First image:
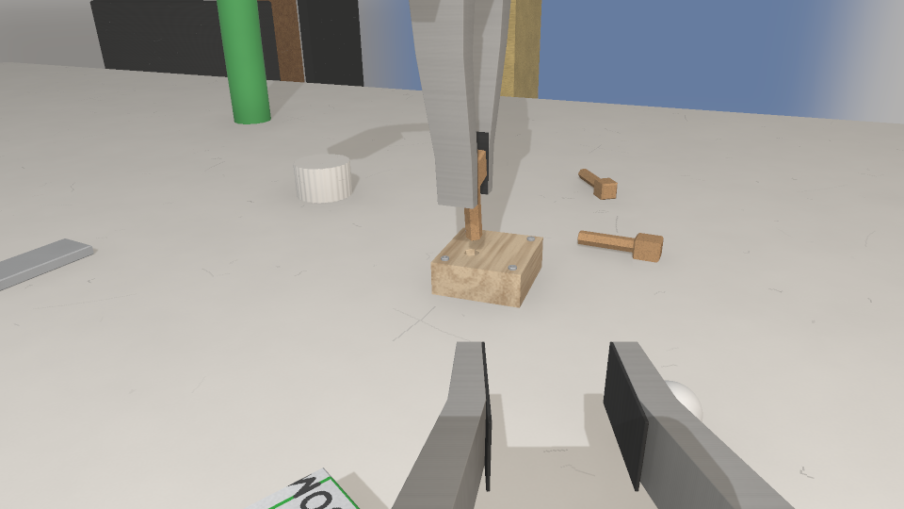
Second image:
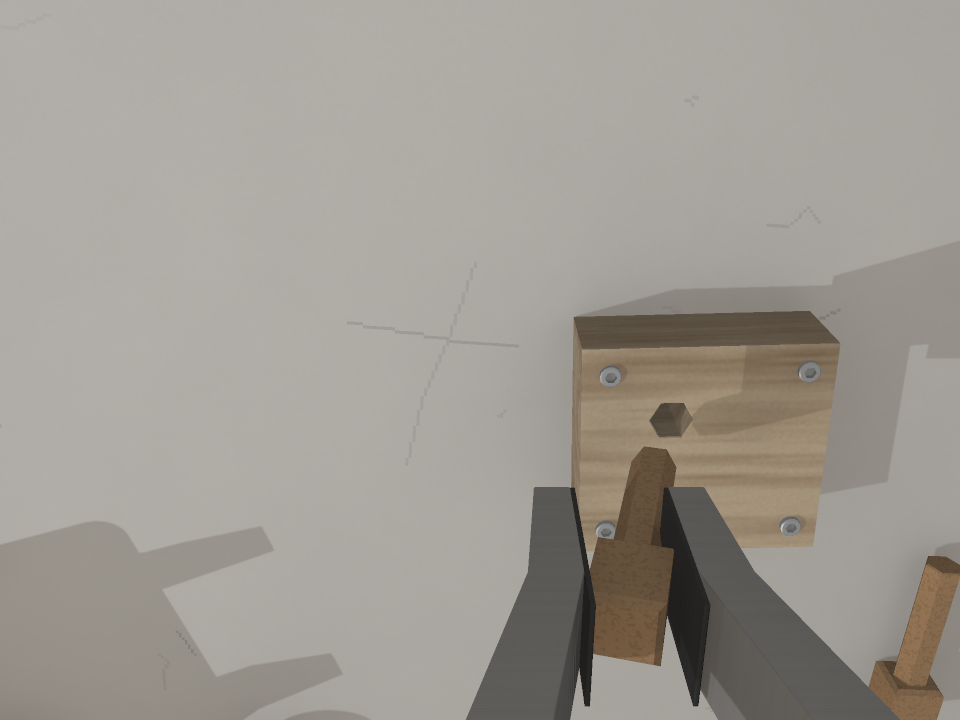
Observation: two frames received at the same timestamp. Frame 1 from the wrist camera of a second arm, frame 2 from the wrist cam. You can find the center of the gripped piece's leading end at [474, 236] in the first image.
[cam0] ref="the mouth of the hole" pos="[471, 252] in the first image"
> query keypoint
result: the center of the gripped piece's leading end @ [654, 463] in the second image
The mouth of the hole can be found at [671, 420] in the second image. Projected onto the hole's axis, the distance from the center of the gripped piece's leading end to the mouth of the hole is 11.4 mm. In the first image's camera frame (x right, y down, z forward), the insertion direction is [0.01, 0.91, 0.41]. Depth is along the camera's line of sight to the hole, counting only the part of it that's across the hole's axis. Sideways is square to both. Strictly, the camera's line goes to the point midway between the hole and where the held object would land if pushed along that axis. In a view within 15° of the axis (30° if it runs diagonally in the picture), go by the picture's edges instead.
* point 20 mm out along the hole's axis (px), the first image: [471, 215]
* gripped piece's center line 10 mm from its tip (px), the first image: [473, 220]
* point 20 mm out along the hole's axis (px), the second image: [693, 471]
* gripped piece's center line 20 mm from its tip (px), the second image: [642, 524]
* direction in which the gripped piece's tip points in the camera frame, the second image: [0.26, -0.42, 0.87]
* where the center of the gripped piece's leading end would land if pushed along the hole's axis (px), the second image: [644, 434]
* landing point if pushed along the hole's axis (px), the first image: [474, 257]
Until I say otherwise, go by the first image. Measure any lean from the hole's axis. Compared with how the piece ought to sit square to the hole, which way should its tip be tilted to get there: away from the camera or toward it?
Toward it
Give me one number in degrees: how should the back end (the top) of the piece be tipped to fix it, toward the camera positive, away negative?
-15°
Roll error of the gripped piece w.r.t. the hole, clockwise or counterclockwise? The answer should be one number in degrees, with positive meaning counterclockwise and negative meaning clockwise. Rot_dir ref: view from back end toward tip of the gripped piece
-2
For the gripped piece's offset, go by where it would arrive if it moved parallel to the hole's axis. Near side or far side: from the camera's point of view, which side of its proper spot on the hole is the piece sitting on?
Near side
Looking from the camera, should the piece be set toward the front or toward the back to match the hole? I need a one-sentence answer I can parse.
It should be set toward the back.
